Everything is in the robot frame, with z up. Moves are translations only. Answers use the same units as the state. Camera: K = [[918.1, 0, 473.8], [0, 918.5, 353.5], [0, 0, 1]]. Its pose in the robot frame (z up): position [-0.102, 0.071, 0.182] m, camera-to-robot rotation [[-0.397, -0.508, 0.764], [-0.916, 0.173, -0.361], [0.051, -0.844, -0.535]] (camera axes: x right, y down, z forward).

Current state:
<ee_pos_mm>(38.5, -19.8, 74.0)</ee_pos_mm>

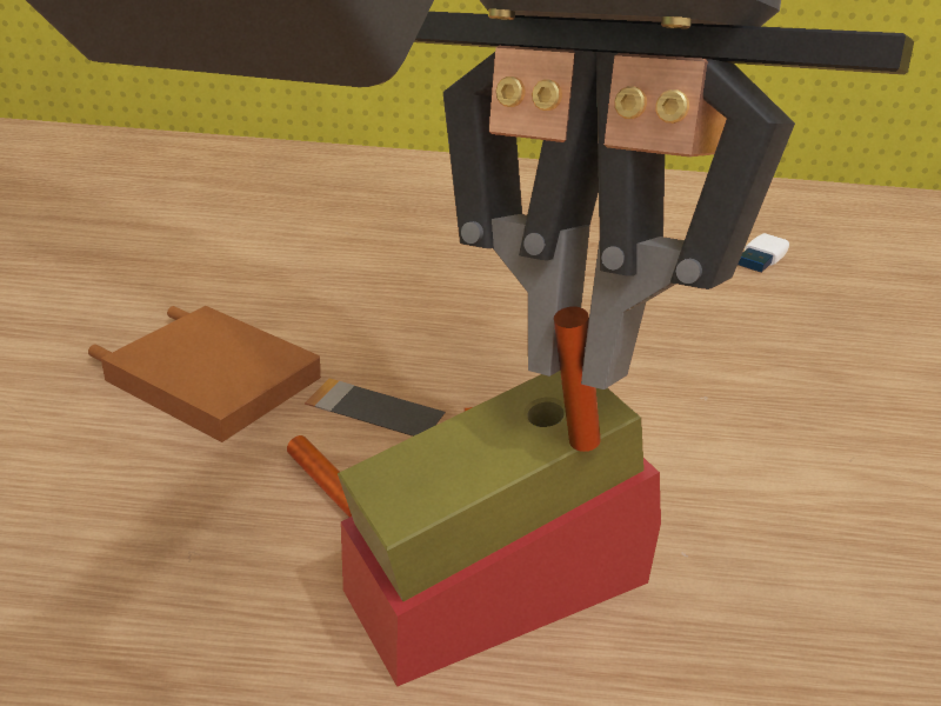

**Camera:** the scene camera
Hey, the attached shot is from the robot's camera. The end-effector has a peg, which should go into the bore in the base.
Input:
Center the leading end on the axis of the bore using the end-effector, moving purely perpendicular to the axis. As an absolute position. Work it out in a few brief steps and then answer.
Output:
Now at (38.5, -19.8, 74.0)
Move by (13.6, 3.2, -0.4)
x: 38.5 + 13.6 = 52.1
y: -19.8 + 3.2 = -16.6
z: 74.0 - 0.4 = 73.6
So: (52.1, -16.6, 73.6)
